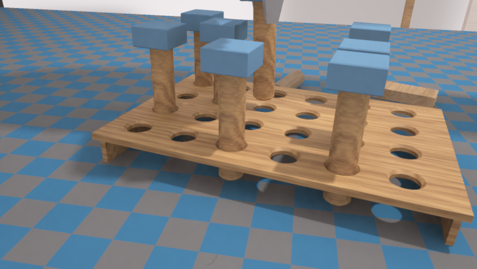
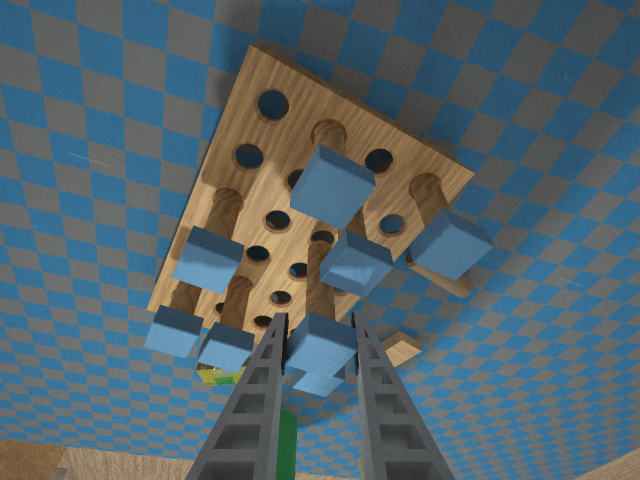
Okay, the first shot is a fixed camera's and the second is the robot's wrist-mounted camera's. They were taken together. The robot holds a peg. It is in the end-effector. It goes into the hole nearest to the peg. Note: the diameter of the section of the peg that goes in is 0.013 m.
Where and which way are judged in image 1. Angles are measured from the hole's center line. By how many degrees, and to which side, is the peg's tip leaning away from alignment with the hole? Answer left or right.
2 degrees, right
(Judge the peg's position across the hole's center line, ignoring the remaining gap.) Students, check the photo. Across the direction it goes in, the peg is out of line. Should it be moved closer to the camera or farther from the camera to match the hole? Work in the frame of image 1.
Farther
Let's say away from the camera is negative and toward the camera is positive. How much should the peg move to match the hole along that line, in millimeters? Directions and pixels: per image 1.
-1.5 mm
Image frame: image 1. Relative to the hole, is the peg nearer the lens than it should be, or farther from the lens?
Nearer
